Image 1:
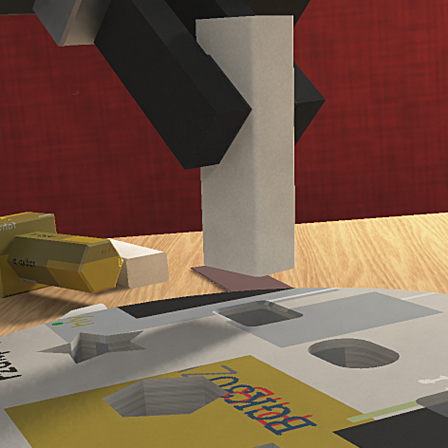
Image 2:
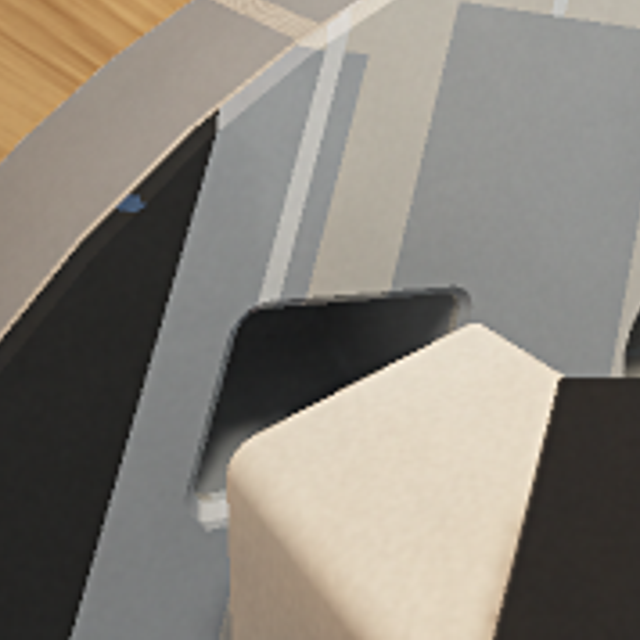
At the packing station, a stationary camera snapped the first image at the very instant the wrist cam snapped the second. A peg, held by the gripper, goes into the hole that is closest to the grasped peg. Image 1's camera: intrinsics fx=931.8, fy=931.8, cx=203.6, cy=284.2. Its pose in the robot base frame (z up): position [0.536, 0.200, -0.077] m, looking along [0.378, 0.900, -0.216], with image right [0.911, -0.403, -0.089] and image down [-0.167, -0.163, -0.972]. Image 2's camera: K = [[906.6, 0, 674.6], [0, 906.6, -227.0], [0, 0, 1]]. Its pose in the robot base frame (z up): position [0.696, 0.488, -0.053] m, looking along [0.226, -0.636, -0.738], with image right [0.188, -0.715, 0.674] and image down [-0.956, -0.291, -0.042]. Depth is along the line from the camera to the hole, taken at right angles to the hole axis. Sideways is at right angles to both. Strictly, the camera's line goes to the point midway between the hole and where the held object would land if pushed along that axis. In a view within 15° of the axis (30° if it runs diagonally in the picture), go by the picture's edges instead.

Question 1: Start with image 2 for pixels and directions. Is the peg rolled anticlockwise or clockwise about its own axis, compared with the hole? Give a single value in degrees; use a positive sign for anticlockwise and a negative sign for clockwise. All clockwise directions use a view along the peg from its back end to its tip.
17.6
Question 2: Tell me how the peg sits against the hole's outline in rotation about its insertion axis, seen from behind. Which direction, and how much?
Counterclockwise, 17.6 degrees
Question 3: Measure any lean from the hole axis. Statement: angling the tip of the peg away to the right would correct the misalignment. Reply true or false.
true
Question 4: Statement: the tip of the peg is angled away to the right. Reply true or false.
false
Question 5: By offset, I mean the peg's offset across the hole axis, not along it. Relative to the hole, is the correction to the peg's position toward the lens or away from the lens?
Away from the lens
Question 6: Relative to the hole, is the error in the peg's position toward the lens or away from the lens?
Toward the lens
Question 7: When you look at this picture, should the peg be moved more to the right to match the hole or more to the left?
right
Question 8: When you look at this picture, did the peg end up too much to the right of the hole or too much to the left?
left
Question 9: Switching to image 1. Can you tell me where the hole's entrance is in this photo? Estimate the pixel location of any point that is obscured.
(257, 312)
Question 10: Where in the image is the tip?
(248, 265)
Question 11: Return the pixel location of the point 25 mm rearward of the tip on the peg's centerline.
(247, 180)
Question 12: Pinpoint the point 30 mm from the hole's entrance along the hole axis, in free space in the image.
(249, 210)
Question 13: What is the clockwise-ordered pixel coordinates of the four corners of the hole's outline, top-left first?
(214, 310), (263, 300), (302, 315), (250, 326)
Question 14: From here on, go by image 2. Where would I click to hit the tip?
(374, 470)
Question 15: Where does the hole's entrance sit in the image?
(344, 392)
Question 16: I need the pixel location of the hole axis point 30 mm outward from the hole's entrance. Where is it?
(505, 576)
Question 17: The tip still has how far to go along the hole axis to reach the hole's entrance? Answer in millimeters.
13.5 mm
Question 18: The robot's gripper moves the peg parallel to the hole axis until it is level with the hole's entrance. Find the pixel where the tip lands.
(314, 397)
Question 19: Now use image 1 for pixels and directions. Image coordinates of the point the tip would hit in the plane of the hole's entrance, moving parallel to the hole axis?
(252, 310)
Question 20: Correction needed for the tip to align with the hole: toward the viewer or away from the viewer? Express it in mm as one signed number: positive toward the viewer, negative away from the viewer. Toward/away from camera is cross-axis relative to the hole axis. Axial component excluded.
2.7
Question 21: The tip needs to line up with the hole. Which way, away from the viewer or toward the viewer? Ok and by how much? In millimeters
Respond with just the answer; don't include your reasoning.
2.7 mm toward
